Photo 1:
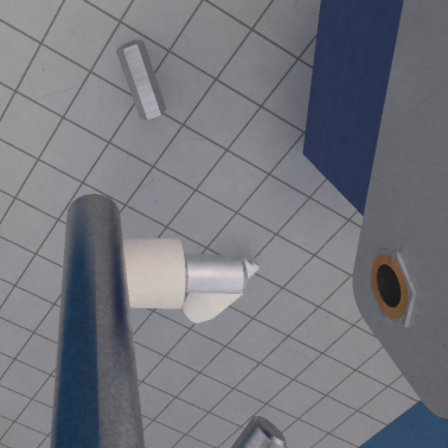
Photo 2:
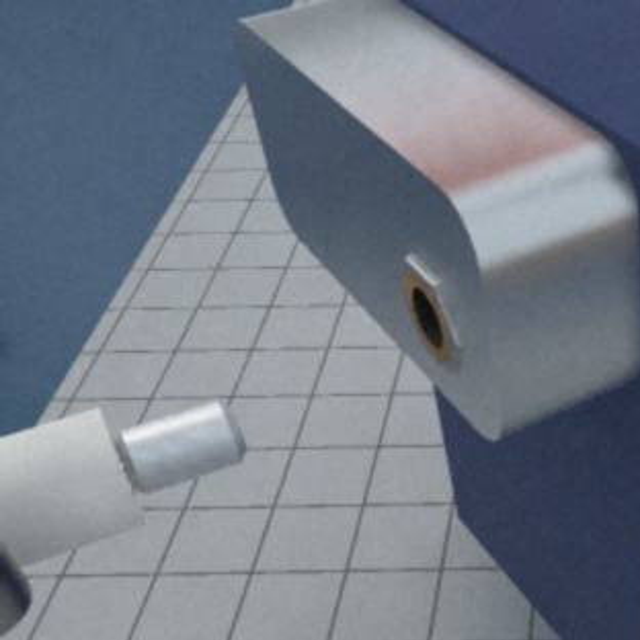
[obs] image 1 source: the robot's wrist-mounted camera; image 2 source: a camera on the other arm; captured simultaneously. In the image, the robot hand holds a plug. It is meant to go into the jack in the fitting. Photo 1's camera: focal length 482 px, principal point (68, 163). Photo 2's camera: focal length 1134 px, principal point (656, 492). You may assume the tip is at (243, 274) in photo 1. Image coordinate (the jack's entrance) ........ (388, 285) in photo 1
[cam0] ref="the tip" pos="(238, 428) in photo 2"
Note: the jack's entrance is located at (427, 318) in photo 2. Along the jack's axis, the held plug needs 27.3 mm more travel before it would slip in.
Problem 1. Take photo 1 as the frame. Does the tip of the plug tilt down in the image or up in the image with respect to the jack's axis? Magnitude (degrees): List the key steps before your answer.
Tip at (243, 274)
20 mm back along its center line: (150, 272)
If it were straight, that would be at (150, 278)
The difference has a component of 6.0 px up in the image
At about 4.67 px/mm, that's 6.0 / 4.67 = 1.3 mm
Its rear end leans asin(1.3 / 20) = 4° that way, so its tip points down in the image
Answer: Down, 4°

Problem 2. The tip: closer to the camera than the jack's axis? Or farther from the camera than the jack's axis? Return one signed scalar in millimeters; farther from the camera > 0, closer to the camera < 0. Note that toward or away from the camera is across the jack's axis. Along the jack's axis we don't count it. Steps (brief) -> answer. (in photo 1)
Photo 1: tip at (243, 274), jack at (388, 285)
Photo 2: tip at (238, 428), jack at (427, 318)
Let g be the gap along the axis, d the offset away from photo 1's camera, and s the offset downward in photo 1
s ≈ -3.7 mm
In photo 1 it looks 26.2 mm out along the axis: 0.89 g + 0.46 d + 0.01 s = 26.2
In photo 2 it looks 4.5 mm across the axis (down is positive): 1.0 d - 0.07 s = 4.5
Solving: g = 27.3 mm, d = 4.2 mm
Answer: 4.2

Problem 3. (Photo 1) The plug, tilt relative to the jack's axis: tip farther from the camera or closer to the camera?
Farther

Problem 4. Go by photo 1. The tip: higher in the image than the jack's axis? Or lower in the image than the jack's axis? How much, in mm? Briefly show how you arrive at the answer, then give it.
Tip at (243, 274), jack at (388, 285)
Gap along the axis ≈ 27.3 mm
Pushed straight in, it lands at (374, 268)
Its miss has a component of 18.4 px up in the image
Scale that way ≈ 5.03 px/mm
Offset = 18.4 / 5.03 = 3.7 mm
Answer: Higher, 3.7 mm
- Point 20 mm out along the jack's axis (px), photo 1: (286, 290)
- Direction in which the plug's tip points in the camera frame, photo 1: [1.00, 0.01, -0.03]
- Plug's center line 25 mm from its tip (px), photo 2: (26, 498)
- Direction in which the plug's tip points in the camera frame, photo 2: [0.86, -0.35, 0.36]
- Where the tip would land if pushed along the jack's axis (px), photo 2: (433, 351)

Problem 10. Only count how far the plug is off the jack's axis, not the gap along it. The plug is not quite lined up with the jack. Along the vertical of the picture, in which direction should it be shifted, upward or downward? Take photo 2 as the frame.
Upward

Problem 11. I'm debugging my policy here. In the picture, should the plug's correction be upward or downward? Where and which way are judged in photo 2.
Upward
